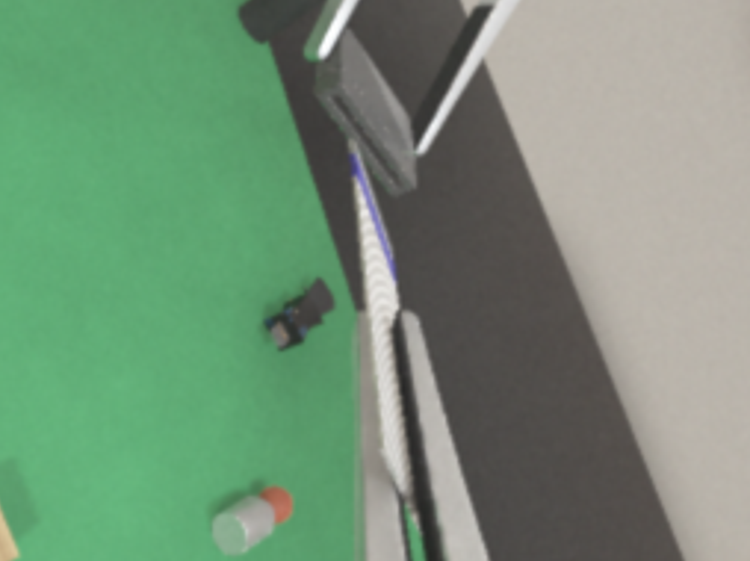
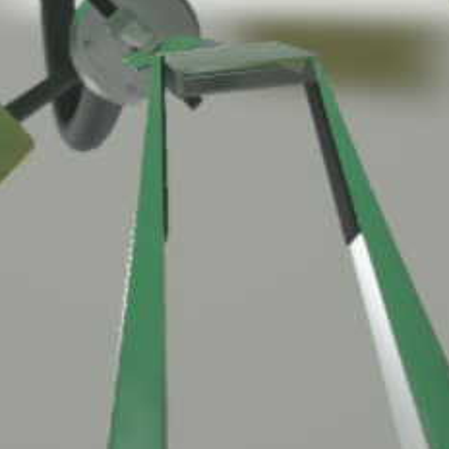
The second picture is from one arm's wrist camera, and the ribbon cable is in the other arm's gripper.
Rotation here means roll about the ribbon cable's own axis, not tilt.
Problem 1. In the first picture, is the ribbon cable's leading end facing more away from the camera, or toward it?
away
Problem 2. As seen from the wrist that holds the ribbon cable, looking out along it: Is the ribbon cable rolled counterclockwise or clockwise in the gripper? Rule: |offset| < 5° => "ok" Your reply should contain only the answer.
counterclockwise
